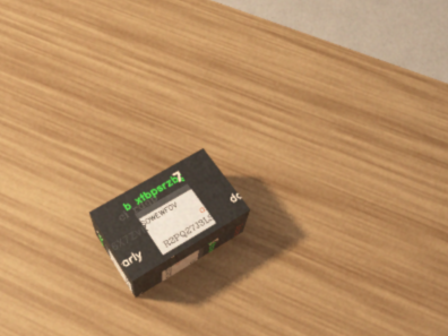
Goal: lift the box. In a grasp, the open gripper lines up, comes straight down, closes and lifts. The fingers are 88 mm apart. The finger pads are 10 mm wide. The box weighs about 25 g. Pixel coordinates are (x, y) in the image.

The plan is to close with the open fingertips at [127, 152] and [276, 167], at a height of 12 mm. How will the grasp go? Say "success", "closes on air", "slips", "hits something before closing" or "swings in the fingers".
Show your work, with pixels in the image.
Way in: clear.
The fingers overlap it by 20 mm from their tips.
They meet a corner or a slope.
That's too steep for friction to hold.
Answer: slips
